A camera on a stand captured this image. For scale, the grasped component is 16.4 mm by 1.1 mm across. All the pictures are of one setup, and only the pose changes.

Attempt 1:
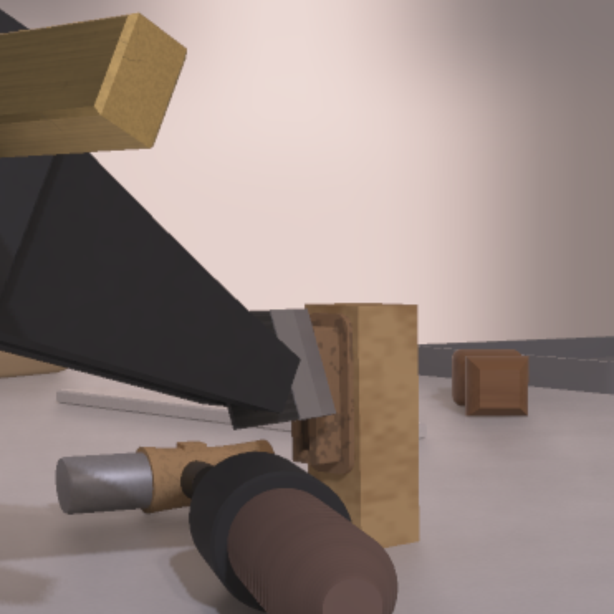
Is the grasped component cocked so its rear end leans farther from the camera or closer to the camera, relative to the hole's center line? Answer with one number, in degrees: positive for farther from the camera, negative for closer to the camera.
-17

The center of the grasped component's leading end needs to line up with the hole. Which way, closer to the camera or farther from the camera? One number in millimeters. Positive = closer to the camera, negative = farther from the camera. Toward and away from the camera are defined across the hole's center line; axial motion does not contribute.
-5.6

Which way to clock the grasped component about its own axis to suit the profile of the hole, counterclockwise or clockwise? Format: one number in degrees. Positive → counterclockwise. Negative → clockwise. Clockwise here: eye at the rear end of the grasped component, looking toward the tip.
-17

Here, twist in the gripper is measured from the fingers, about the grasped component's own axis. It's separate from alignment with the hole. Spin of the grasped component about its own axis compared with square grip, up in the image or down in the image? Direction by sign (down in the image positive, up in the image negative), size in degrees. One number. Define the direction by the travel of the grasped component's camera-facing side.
-17

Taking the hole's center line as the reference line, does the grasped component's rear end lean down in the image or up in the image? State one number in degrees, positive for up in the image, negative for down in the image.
-1

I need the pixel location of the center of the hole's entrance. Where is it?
(303, 396)

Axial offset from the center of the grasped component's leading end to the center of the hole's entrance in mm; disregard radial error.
1.1 mm

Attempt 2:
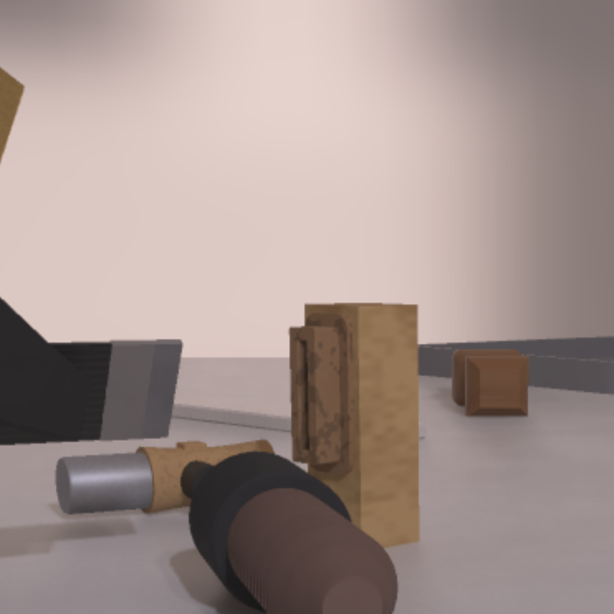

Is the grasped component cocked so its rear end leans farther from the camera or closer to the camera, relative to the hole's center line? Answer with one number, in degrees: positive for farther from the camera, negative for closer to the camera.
18

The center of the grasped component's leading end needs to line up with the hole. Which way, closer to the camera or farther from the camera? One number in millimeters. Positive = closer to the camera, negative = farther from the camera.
1.0

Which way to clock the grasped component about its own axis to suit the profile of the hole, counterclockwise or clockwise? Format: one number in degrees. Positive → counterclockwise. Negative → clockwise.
30

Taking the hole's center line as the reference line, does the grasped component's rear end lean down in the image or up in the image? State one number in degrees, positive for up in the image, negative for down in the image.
2

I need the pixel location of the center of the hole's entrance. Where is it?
(303, 396)

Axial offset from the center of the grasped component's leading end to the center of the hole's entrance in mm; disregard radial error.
23.2 mm

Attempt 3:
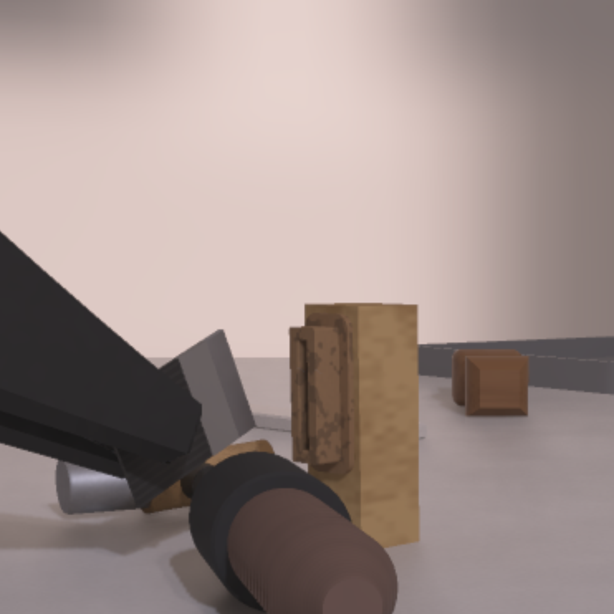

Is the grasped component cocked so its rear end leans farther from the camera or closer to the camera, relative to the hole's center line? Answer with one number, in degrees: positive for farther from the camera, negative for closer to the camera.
-3

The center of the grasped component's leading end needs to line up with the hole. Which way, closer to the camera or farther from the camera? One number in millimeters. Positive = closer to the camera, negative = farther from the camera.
6.5

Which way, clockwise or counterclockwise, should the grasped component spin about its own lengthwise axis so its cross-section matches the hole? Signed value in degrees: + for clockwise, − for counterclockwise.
-1

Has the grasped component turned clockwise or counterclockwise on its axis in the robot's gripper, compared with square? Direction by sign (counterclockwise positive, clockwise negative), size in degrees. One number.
-20

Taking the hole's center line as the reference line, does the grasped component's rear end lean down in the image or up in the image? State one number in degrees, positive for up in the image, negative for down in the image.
-23

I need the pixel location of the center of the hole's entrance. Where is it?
(303, 396)

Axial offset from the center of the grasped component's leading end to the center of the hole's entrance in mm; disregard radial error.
7.2 mm

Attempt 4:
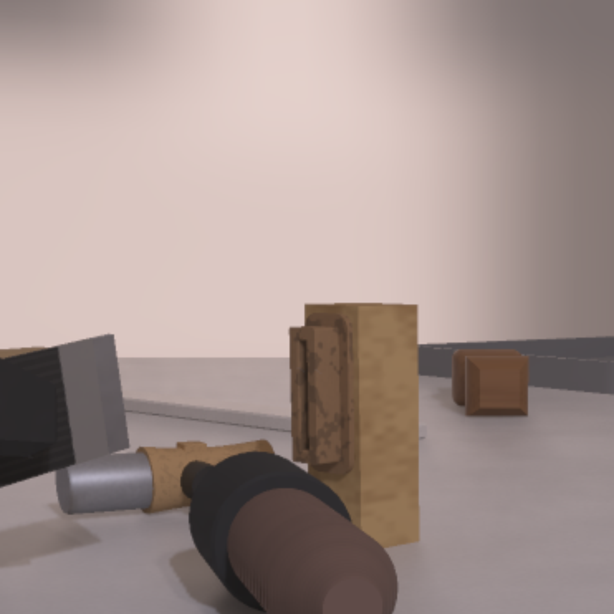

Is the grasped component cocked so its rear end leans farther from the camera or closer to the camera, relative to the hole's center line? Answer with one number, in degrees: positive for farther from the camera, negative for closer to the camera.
-7

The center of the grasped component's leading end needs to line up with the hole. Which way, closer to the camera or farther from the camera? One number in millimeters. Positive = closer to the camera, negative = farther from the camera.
4.5

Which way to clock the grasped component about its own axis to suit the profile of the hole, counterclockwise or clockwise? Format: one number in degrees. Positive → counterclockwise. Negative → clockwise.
1

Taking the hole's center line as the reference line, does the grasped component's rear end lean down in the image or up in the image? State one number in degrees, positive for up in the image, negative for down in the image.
-8

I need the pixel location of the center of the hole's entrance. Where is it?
(303, 396)

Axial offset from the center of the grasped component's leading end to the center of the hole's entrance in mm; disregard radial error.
30.1 mm

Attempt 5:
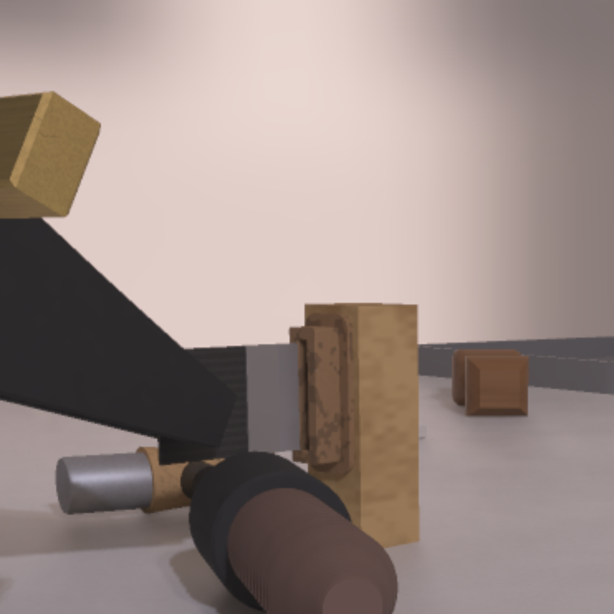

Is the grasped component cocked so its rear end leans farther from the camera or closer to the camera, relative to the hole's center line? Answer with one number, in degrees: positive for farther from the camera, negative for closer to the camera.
0

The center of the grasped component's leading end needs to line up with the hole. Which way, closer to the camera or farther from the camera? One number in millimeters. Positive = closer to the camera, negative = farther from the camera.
0.0

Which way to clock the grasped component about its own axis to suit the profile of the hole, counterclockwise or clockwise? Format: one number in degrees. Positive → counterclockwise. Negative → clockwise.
0

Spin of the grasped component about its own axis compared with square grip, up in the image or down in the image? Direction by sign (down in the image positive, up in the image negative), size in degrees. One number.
0

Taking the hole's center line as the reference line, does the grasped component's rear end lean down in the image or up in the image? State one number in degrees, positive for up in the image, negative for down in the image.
0

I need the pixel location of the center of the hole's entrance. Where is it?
(303, 396)

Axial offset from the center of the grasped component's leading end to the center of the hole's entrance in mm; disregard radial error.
1.4 mm

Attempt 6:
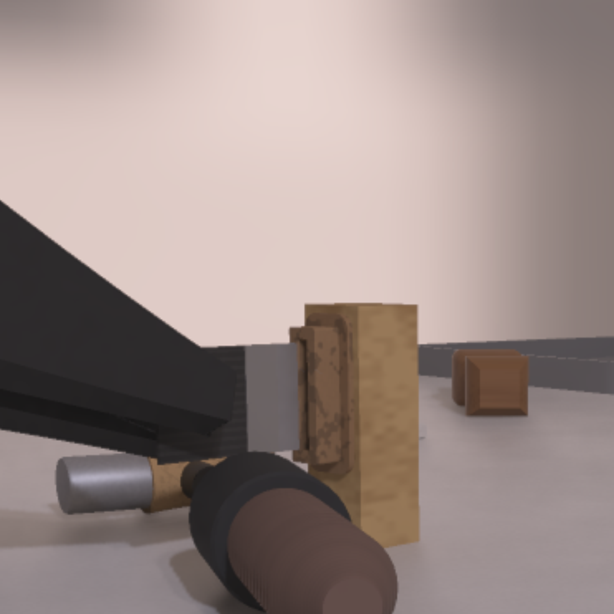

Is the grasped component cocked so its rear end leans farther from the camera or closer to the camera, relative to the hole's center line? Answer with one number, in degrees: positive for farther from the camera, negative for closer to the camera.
0

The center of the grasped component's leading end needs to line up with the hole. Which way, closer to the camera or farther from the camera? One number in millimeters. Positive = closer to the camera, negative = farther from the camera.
0.0

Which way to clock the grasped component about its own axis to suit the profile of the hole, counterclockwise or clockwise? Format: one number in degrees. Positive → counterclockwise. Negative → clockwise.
0

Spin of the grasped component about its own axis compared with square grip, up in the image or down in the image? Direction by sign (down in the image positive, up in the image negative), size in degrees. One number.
23

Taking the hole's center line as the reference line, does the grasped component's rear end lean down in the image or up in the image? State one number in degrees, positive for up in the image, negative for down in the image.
0

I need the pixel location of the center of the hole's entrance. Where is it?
(303, 396)

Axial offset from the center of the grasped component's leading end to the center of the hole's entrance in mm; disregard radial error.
1.5 mm
